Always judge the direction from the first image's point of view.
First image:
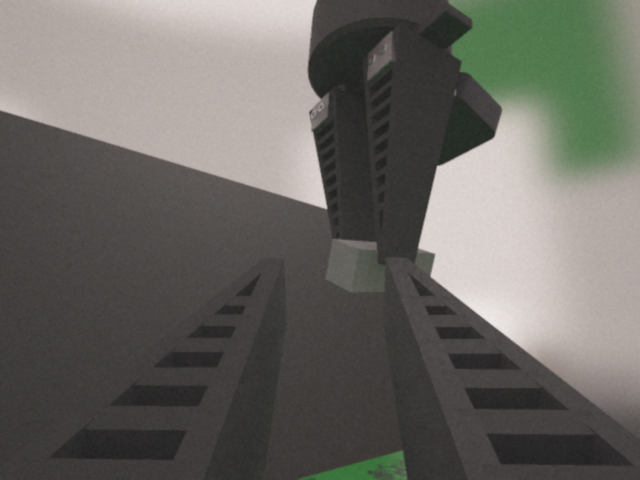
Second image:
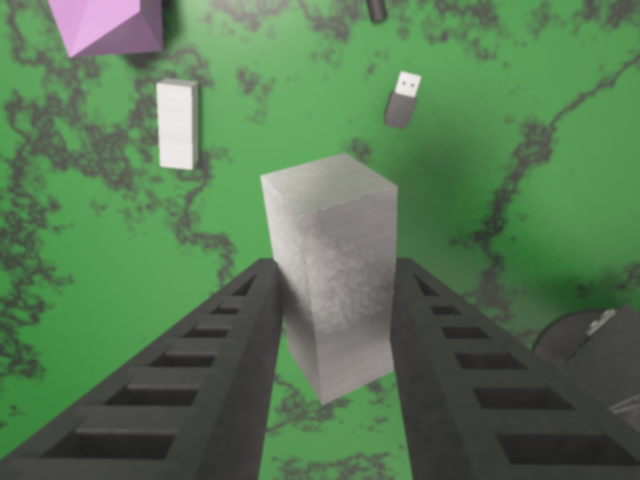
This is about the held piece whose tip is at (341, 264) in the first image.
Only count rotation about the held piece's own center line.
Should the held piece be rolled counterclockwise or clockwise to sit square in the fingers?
Counterclockwise
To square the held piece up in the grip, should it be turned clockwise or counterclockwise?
Counterclockwise
